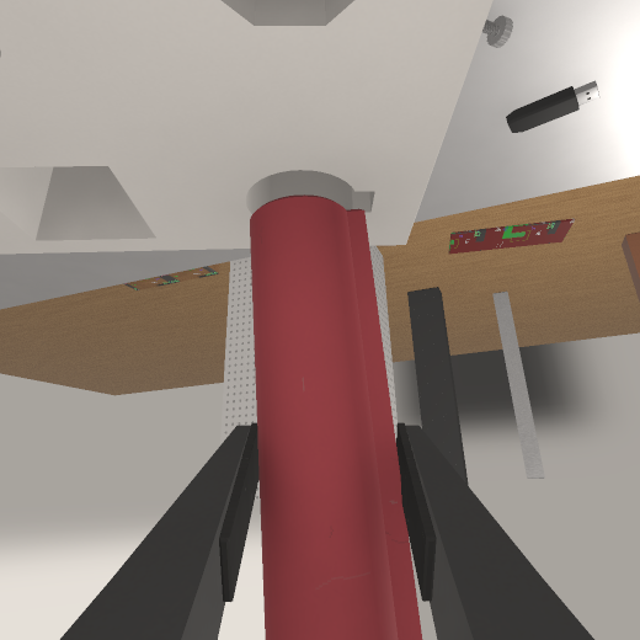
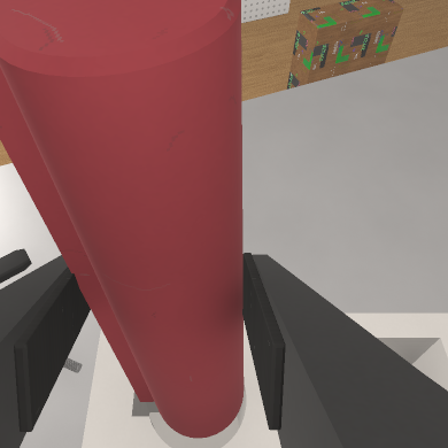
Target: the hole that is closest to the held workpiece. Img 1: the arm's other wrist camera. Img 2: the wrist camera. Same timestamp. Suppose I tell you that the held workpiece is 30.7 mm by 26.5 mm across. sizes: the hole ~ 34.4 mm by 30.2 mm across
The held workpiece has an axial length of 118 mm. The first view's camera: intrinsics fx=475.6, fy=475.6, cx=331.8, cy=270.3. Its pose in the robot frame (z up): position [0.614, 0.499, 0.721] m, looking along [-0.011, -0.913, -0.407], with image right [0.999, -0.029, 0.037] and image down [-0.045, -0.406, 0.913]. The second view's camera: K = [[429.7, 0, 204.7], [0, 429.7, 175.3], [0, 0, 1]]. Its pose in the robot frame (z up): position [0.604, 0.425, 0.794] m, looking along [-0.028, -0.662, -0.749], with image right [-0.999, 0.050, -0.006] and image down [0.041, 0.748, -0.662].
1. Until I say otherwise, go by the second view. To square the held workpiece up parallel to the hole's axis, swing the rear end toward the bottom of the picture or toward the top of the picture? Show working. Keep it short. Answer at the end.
Leading end at (199, 389)
50 mm back along its center line: (182, 309)
If it were straight, that would be at (196, 321)
The difference has a component of 12.0 px toward the top of the picture
At about 4.48 px/mm, that's 12.0 / 4.48 = 2.7 mm
Its rear end leans asin(2.7 / 50) = 3° that way, so its leading end points toward the bottom of the picture
Final answer: Down
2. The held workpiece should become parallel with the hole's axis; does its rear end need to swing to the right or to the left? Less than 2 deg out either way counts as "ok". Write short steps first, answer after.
Leading end at (199, 389)
50 mm back along its center line: (182, 309)
If it were straight, that would be at (196, 321)
The difference has a component of 14.0 px to the left
At about 4.64 px/mm, that's 14.0 / 4.64 = 3.0 mm
Its rear end leans asin(3.0 / 50) = 3° that way, so its leading end points to the right
Final answer: Right
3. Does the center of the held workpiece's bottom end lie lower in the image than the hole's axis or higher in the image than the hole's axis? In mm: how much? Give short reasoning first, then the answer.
Leading end at (199, 389), hole at (196, 396)
Gap along the axis ≈ 3.7 mm
Pushed straight in, it lands at (199, 392)
Its miss has a component of 4.1 px toward the top of the picture
Scale that way ≈ 3.55 px/mm
Offset = 4.1 / 3.55 = 1.2 mm
Final answer: Higher, 1.2 mm
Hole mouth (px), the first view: (302, 203)
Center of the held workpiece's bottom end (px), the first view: (299, 217)
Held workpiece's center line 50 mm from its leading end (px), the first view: (314, 408)
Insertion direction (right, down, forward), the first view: [-0.04, -0.91, 0.41]
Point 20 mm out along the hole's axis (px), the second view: (195, 376)
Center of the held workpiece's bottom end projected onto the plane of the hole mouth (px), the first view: (298, 205)
